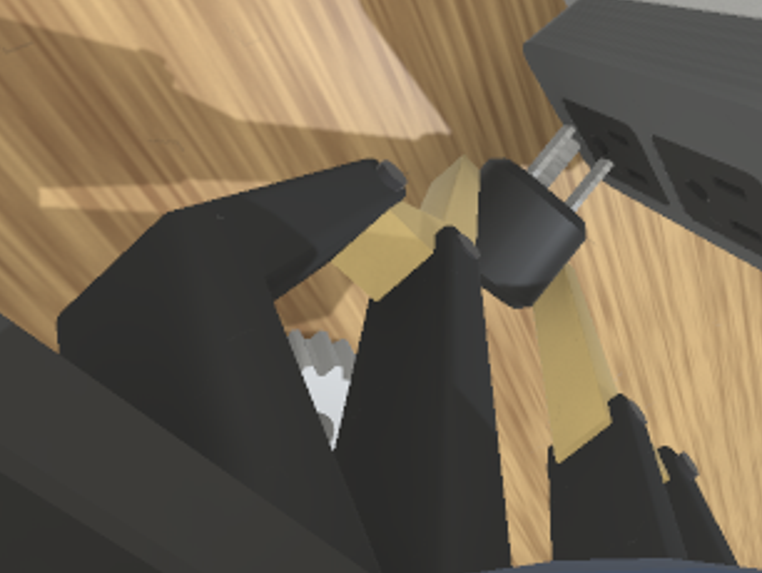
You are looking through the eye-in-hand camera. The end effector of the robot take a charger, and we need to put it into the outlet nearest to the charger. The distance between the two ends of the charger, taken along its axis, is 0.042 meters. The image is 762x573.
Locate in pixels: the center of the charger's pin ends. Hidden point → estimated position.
[582, 142]
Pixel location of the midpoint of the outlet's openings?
[613, 151]
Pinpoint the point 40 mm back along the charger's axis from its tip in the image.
[479, 268]
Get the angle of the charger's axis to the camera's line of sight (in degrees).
80.4°
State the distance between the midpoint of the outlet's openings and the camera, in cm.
14.9 cm
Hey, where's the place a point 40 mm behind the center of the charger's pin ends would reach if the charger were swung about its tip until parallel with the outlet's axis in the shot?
[460, 250]
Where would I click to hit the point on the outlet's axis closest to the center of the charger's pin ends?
[603, 160]
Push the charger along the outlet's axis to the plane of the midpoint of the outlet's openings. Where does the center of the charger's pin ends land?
[592, 133]
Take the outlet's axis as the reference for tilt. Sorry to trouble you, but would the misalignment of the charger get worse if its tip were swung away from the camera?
No
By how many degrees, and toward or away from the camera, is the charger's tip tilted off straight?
7.5 degrees, toward the camera.
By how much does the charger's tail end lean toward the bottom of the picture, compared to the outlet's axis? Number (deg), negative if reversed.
+9.0
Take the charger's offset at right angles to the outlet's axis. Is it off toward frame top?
Yes
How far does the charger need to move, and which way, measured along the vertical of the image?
6.9 mm toward the bottom
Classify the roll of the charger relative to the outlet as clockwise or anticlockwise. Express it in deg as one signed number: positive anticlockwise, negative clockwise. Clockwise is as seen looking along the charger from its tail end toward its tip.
+20.6
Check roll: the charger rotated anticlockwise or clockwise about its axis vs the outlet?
anticlockwise
